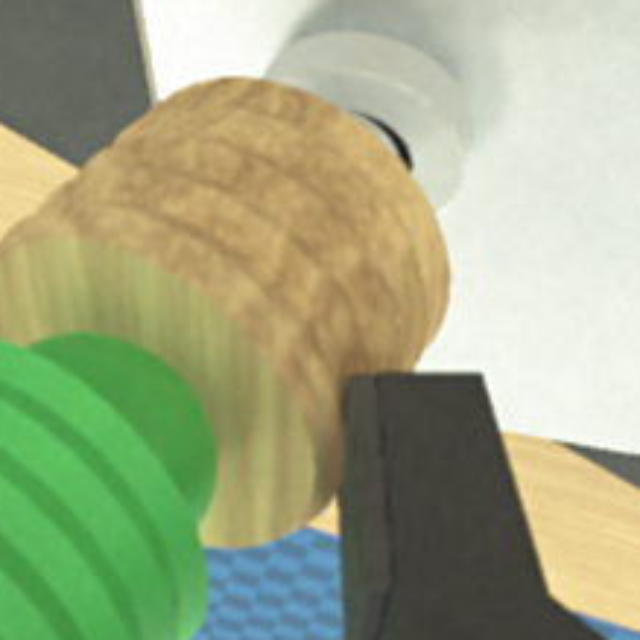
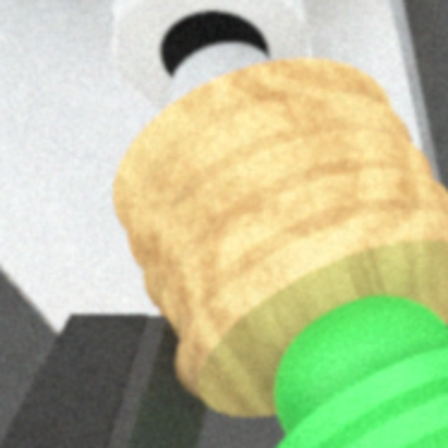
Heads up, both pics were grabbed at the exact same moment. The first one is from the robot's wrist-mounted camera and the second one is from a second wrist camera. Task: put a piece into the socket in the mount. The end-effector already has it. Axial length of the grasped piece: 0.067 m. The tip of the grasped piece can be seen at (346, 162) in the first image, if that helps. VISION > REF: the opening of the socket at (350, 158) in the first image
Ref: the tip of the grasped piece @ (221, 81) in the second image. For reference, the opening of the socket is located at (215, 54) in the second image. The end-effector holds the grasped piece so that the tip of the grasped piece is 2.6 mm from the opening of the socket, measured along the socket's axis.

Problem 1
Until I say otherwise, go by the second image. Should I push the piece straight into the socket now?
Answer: Not yet. Tilt the piece's back end 15.4° left and 7.2° towards the camera, pivoting on its leading end. Move the piece 2 mm towards the camera. Then guide it straight in.
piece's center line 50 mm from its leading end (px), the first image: (35, 521)
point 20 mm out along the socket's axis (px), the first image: (303, 309)
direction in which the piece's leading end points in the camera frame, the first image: [0.49, -0.55, 0.68]
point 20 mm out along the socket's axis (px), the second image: (226, 170)
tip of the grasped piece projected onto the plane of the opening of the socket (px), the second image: (219, 67)
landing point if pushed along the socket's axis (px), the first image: (351, 144)
